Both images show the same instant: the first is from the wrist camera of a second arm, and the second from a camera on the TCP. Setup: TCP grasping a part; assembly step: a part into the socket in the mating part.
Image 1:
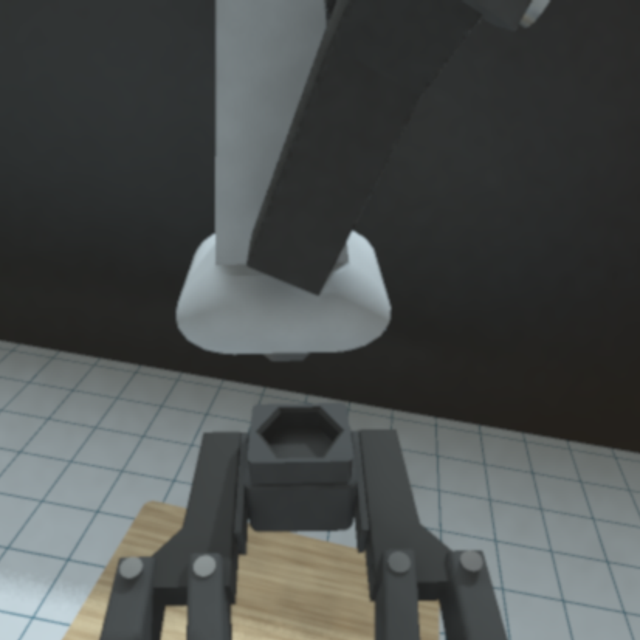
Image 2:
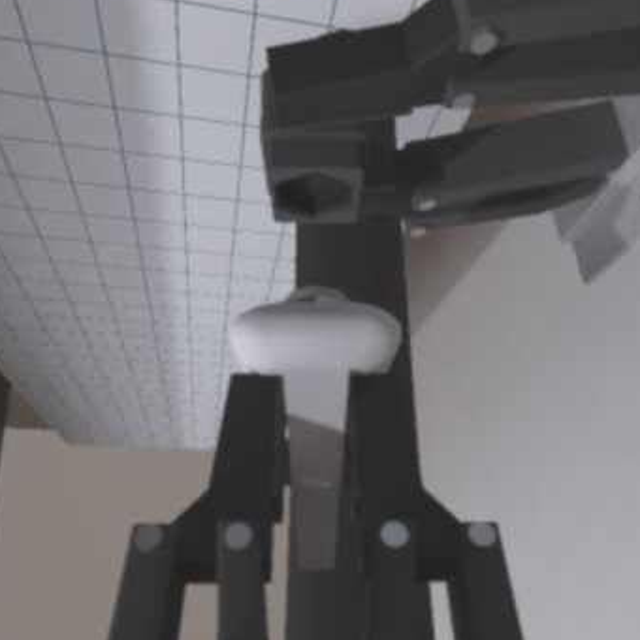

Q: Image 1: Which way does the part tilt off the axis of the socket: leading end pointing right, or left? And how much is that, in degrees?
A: right, 1°
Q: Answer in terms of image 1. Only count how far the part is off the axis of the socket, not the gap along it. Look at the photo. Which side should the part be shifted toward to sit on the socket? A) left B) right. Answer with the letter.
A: B
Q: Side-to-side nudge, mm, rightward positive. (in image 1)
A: 2 mm
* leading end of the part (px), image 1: (287, 346)
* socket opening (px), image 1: (300, 430)
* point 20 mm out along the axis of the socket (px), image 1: (298, 358)
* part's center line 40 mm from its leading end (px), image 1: (276, 110)
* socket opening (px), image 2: (314, 197)
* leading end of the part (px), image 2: (315, 295)
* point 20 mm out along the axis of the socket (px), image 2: (314, 278)
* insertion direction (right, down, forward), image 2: [-0.01, -0.98, 0.21]
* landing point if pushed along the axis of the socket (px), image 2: (315, 202)
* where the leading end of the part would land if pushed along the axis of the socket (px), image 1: (290, 431)
